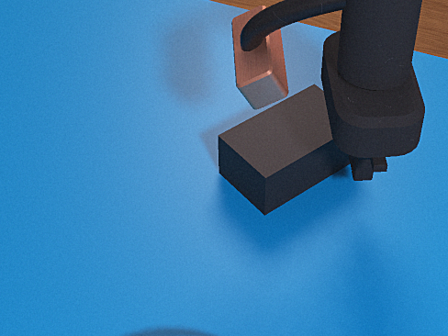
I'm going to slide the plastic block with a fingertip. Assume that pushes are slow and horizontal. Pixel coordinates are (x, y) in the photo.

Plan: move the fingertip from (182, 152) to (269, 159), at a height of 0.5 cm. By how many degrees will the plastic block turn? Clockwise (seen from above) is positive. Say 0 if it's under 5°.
-14
